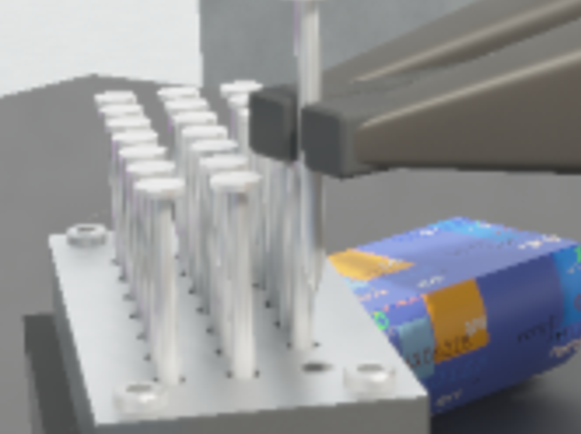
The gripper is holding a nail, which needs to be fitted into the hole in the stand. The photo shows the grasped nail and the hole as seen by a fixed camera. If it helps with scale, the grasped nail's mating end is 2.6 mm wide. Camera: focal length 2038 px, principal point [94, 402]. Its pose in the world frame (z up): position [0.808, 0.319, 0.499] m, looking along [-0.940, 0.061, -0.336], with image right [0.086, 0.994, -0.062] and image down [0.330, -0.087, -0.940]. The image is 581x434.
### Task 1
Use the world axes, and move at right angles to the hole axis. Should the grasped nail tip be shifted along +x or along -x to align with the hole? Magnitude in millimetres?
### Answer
0.1 mm +x
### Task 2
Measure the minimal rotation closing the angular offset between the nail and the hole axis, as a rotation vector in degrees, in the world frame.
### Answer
[0, 0, 0]
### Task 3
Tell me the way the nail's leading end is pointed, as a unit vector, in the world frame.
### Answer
[0.00, 0.00, -1.00]
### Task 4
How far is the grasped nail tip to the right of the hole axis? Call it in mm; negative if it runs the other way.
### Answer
0.0
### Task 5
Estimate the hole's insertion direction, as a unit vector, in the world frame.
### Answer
[0.00, 0.00, -1.00]
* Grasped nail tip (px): [314, 295]
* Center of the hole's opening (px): [316, 367]
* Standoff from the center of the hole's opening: 8.9 mm
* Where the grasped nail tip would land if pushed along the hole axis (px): [316, 367]
